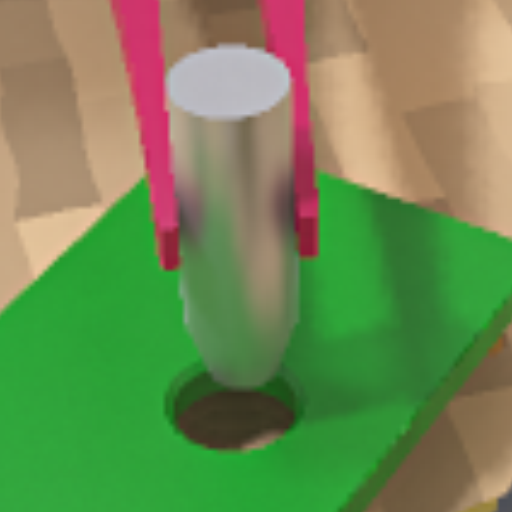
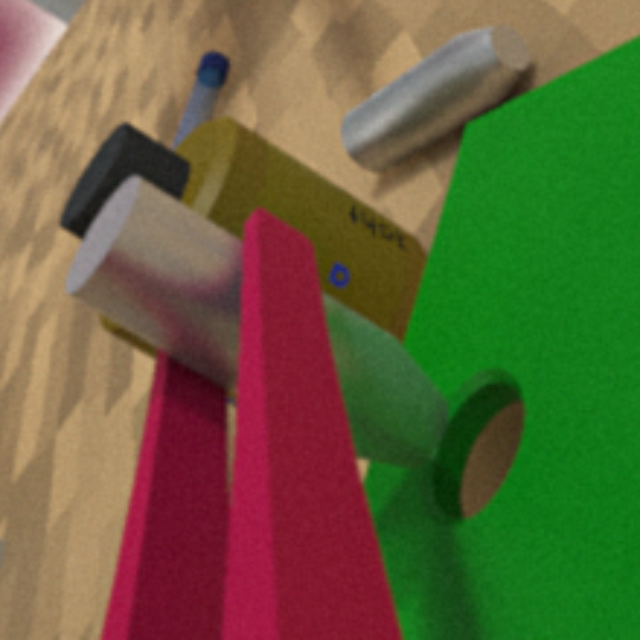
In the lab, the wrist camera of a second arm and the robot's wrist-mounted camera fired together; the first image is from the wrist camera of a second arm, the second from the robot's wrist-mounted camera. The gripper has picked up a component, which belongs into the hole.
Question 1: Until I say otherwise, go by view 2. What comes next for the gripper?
Move the component 1.3 mm up in the image. Then slide it straight in.
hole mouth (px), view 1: (234, 401)
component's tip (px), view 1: (243, 364)
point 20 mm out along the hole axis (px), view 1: (227, 274)
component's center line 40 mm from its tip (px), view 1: (228, 87)
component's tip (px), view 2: (422, 429)
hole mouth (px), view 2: (469, 443)
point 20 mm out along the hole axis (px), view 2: (319, 351)
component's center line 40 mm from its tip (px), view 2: (107, 237)
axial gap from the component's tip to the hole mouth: 5.5 mm
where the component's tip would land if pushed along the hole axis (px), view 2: (463, 454)
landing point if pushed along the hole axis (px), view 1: (245, 397)
